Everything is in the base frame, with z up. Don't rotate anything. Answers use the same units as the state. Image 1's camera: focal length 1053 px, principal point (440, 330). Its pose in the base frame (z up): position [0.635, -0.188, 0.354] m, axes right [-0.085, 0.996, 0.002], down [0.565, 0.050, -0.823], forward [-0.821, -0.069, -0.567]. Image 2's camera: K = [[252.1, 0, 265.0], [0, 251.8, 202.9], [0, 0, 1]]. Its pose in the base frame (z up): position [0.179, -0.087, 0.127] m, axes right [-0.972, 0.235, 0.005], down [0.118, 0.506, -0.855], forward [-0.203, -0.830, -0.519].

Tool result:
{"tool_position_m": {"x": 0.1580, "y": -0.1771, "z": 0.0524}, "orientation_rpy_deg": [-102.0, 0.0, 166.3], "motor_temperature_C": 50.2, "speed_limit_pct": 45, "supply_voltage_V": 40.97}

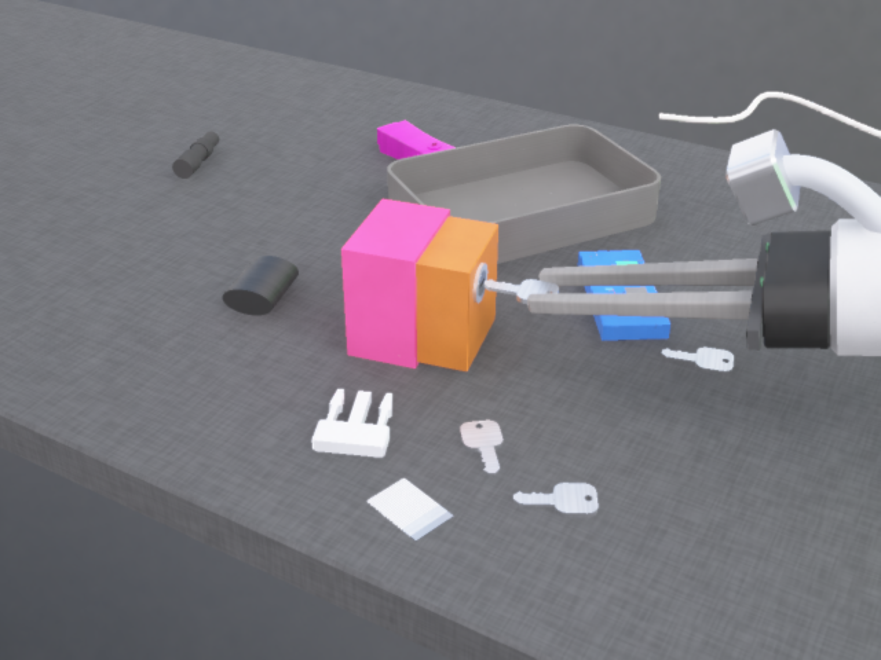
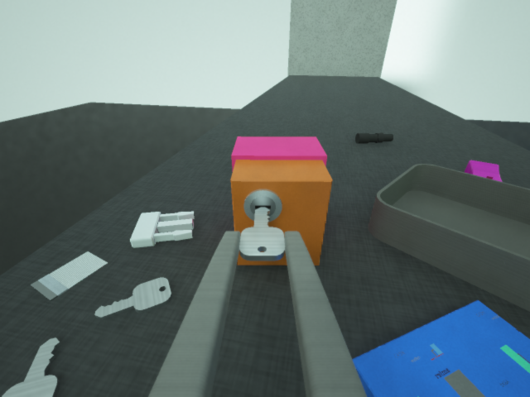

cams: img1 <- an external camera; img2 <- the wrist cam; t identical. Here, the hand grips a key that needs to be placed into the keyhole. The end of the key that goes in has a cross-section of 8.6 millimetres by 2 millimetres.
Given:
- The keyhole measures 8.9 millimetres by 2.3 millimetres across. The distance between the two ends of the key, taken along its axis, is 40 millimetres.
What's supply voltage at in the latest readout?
40.97 V
